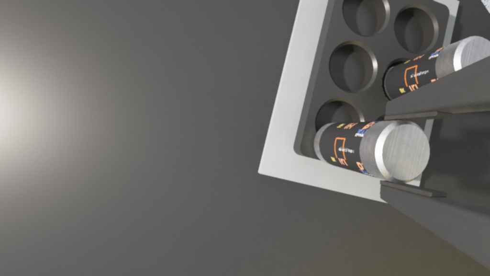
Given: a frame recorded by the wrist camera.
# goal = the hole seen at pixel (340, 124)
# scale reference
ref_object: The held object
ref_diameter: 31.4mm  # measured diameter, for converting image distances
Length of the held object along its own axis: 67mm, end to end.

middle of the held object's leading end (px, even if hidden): [331, 143]
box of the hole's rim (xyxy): [317, 100, 362, 148]
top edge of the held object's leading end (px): [331, 125]
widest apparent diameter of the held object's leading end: 36 px
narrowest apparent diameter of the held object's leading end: 32 px
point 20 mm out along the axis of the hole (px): [355, 122]
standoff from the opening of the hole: 1.0 mm
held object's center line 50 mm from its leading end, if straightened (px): [375, 146]
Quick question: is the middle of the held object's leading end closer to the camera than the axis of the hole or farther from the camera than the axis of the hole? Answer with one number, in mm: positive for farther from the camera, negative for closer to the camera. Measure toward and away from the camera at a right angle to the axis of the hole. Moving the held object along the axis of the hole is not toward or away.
-7.9
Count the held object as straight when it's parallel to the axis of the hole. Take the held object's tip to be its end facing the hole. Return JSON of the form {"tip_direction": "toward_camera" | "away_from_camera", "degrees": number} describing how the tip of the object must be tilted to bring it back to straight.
{"tip_direction": "away_from_camera", "degrees": 3}
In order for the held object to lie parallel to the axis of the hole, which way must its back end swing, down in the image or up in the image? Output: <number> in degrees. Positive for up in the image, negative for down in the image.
2
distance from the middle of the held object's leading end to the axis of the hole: 16.7 mm
